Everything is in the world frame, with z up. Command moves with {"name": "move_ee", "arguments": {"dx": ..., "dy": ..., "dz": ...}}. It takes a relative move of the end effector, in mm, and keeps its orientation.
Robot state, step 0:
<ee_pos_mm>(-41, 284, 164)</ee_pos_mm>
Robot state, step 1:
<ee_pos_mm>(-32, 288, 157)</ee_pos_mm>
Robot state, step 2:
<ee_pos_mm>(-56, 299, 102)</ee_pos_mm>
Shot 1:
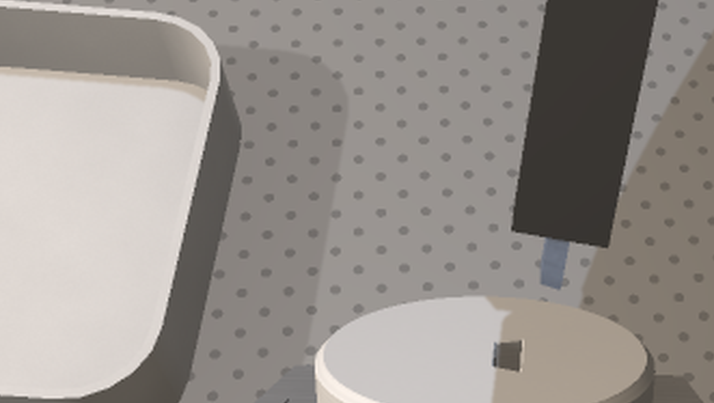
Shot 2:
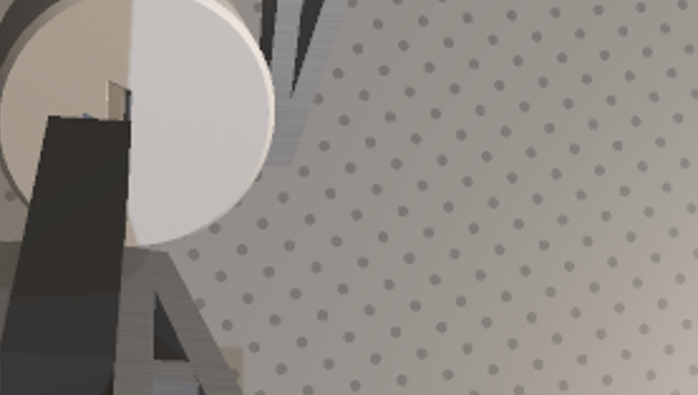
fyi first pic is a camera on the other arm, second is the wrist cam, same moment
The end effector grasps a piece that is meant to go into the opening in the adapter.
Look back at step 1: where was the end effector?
(-32, 288, 157)
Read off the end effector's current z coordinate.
102
